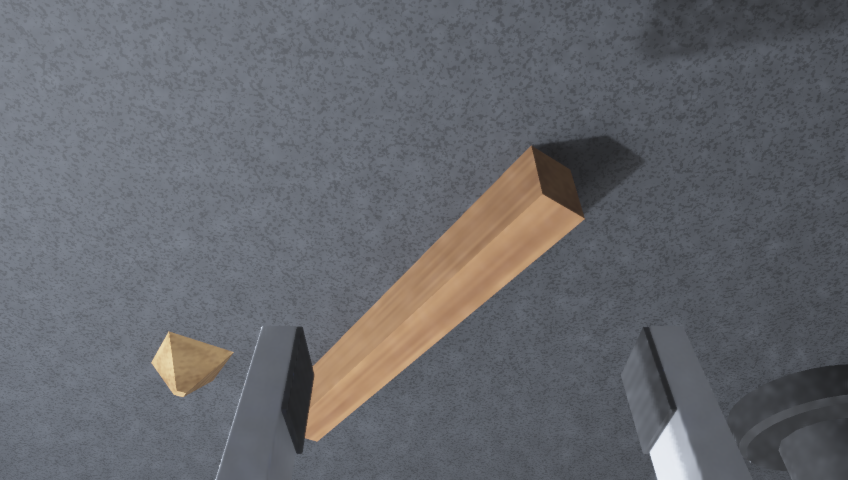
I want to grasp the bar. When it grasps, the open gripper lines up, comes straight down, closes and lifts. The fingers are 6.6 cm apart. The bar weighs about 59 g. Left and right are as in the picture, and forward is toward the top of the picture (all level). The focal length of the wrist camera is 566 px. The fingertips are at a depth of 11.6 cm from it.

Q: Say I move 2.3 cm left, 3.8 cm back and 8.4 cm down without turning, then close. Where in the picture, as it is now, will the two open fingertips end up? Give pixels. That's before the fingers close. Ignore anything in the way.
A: (293, 213) and (478, 213)

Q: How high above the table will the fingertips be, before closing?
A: 1.4 cm

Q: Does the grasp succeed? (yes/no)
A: no
